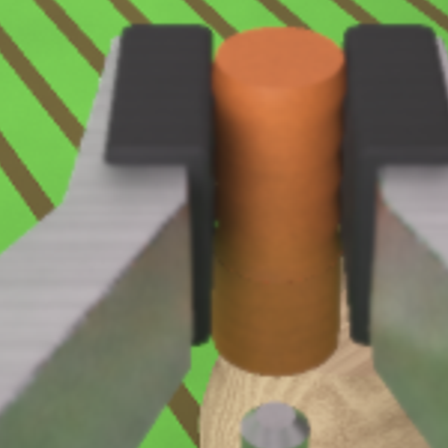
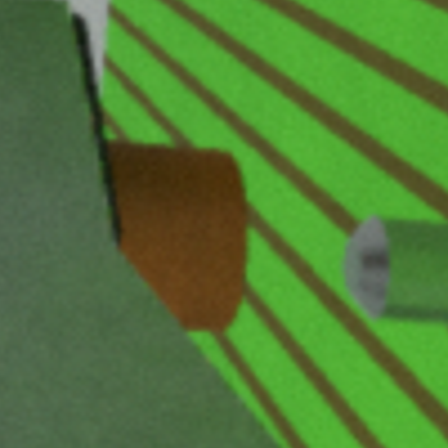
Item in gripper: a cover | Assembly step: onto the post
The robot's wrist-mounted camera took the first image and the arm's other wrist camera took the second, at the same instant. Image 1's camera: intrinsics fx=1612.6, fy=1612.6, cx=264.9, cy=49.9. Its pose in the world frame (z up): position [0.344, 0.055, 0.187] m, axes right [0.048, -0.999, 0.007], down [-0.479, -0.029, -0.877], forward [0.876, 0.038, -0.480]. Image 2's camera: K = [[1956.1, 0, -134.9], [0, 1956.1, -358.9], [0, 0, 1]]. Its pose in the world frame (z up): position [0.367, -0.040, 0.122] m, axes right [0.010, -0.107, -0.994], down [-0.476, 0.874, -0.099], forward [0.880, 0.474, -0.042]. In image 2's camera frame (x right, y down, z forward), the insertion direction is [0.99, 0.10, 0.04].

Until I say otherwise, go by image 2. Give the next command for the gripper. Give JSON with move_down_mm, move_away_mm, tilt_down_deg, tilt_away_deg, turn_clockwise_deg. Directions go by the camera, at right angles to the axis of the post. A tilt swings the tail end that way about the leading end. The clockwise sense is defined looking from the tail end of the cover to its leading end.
{"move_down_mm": 0.9, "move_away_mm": -1.1, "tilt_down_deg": 0, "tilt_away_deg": 0, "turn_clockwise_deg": 0}
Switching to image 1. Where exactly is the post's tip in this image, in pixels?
(275, 415)
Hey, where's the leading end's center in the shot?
(275, 337)
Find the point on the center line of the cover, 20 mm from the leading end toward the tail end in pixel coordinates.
(278, 164)
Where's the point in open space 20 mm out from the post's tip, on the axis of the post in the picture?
(277, 250)
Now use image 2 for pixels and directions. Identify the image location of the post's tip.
(351, 265)
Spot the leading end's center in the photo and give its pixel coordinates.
(227, 240)
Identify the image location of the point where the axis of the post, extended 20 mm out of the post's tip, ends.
(69, 241)
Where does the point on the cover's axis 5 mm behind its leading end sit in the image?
(157, 234)
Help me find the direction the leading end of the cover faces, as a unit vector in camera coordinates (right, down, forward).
[0.99, 0.10, 0.04]
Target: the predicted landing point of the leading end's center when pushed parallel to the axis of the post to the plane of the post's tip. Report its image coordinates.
(347, 251)
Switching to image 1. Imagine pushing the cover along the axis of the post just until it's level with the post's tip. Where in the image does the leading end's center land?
(275, 405)
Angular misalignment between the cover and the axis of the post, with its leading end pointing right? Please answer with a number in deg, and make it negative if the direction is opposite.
0
